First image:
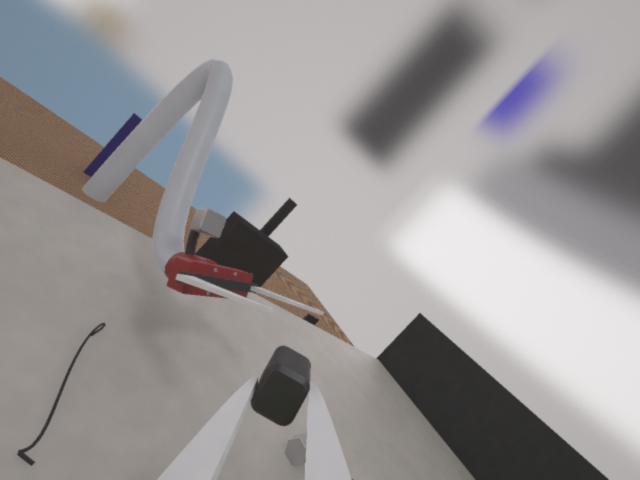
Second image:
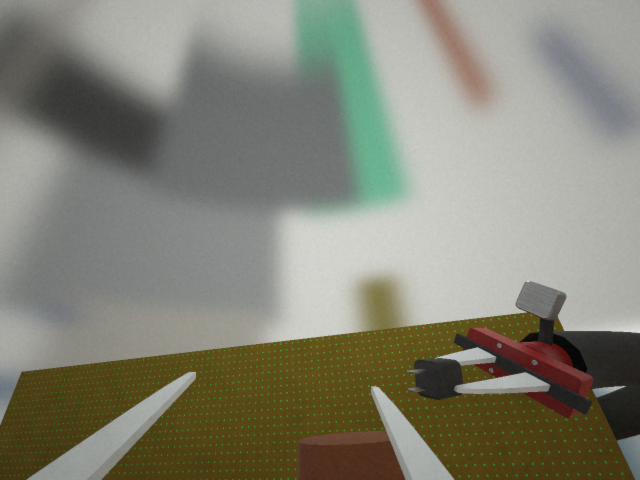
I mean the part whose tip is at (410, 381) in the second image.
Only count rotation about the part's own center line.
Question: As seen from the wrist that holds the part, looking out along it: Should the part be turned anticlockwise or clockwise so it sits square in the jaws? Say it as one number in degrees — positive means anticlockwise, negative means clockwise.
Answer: 25
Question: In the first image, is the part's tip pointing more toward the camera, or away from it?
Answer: Away
